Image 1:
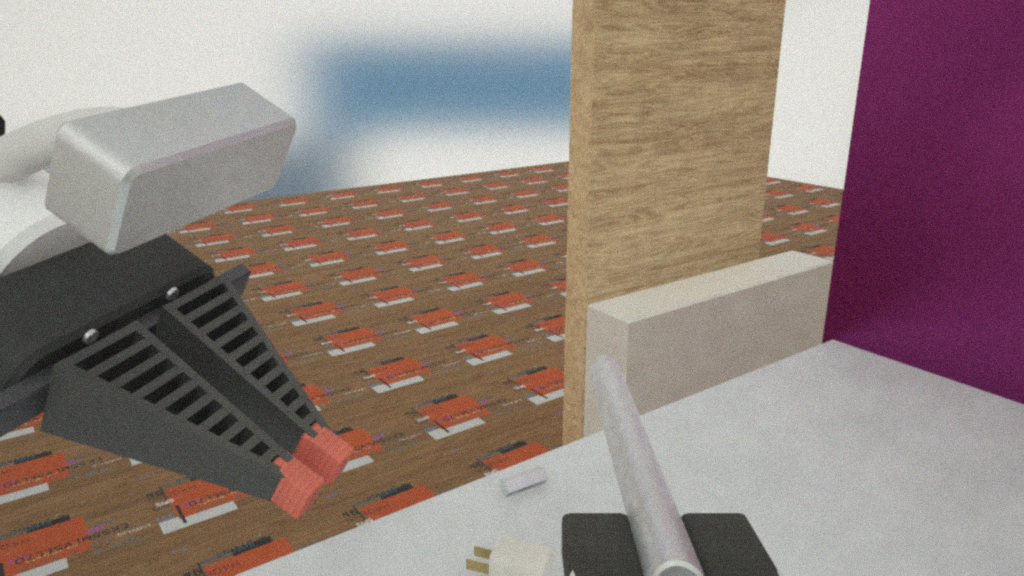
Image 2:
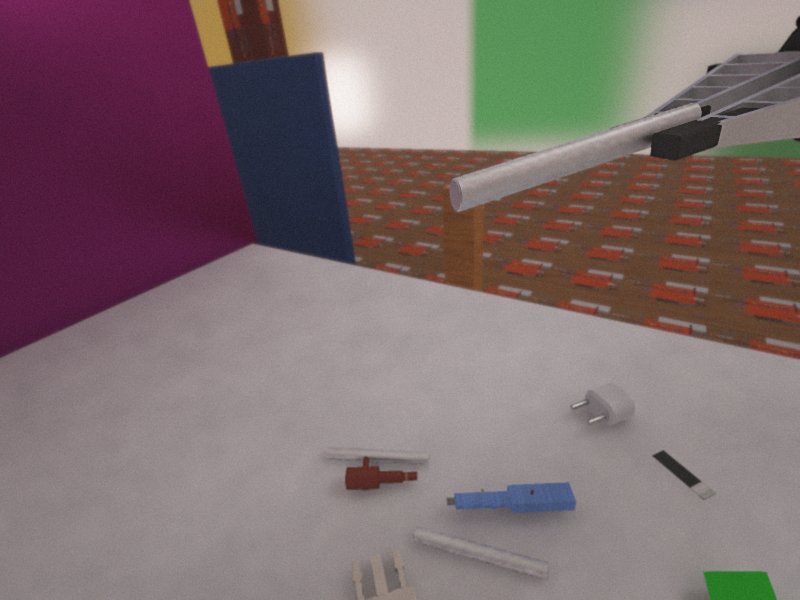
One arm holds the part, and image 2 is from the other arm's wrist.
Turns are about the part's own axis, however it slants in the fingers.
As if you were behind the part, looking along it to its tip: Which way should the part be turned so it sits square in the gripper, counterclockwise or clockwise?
clockwise

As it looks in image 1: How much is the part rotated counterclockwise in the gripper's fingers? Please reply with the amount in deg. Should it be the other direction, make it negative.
+18

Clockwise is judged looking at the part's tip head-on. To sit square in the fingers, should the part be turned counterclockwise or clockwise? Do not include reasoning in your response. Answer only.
counterclockwise

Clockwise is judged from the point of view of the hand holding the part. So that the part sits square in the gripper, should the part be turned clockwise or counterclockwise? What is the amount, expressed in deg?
18° clockwise
